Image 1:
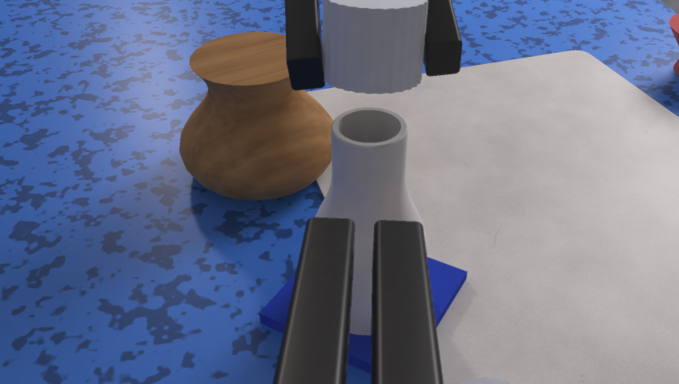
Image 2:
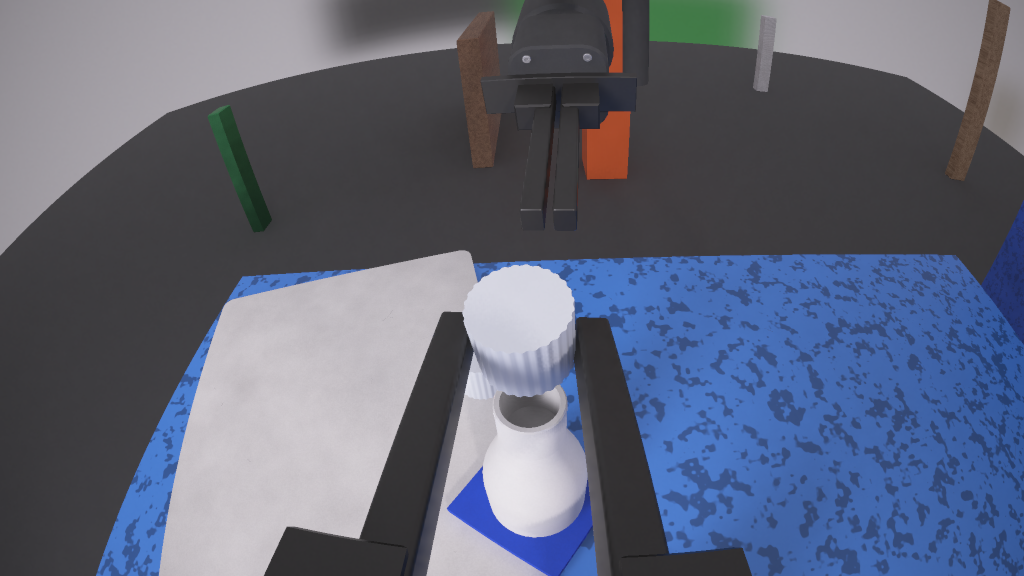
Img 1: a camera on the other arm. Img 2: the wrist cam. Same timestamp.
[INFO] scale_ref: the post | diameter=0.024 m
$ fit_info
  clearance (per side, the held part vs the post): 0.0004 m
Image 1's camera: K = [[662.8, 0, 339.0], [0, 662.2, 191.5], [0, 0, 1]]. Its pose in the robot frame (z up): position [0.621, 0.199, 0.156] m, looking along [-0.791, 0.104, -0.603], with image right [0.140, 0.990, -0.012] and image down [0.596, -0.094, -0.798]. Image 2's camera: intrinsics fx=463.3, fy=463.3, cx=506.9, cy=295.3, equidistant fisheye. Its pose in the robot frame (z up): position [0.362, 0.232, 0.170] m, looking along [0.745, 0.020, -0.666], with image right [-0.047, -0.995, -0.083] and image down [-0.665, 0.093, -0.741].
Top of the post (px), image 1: (369, 125)
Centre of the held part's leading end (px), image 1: (371, 76)
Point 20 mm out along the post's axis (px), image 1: (370, 67)
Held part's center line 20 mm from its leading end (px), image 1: (375, 6)
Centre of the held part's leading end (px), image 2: (526, 353)
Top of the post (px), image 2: (529, 401)
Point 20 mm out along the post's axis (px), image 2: (526, 361)
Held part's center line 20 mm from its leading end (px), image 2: (519, 312)
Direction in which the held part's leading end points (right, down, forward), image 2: [0.13, 0.63, 0.76]
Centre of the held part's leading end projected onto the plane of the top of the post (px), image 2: (529, 391)
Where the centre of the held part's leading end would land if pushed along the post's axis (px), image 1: (370, 132)
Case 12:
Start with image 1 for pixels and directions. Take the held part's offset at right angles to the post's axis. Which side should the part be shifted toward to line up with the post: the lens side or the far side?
the far side
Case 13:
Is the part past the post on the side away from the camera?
No
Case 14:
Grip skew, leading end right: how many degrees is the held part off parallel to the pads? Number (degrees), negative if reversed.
-7
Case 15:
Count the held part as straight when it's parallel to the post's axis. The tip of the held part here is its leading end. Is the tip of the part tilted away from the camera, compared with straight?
No
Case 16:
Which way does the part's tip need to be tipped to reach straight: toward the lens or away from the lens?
Away from the lens, by 9°.
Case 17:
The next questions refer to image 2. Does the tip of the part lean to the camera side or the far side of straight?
It leans to the far side, by 8°.
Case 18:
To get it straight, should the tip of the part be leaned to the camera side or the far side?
Lean it 8° to the camera side.
